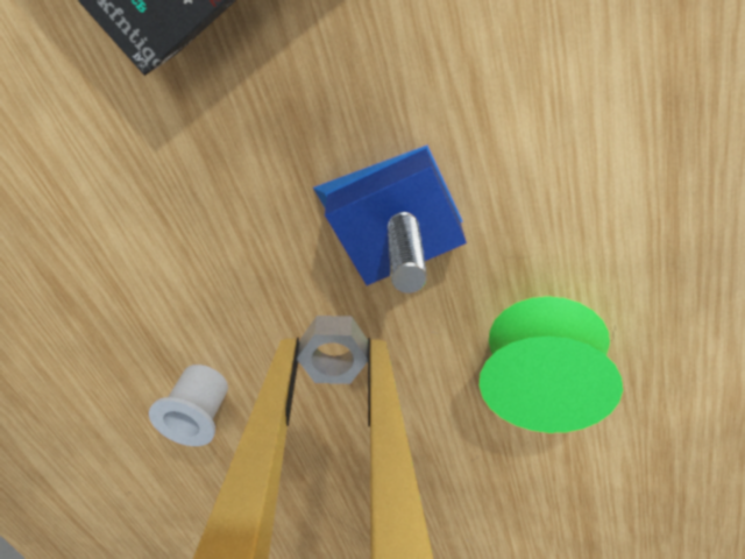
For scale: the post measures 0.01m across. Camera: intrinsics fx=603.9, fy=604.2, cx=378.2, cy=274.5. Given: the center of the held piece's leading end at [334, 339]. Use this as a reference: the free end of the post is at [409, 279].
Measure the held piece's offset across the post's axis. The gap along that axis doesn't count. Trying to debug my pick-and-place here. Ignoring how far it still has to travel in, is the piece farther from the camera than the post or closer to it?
Farther
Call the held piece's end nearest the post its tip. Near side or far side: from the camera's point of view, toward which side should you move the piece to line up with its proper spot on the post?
Near side
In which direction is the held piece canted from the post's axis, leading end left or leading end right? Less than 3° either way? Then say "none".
none
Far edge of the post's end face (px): [408, 293]
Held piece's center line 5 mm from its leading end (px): [333, 351]
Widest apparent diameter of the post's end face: 35 px
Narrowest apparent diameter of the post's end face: 29 px
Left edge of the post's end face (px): [391, 279]
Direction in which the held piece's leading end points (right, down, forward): [-0.01, -0.52, 0.85]
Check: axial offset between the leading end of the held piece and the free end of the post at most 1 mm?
No
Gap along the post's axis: 10.7 mm
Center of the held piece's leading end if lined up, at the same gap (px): [411, 300]
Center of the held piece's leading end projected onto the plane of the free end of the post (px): [336, 316]
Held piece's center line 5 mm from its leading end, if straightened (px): [333, 351]
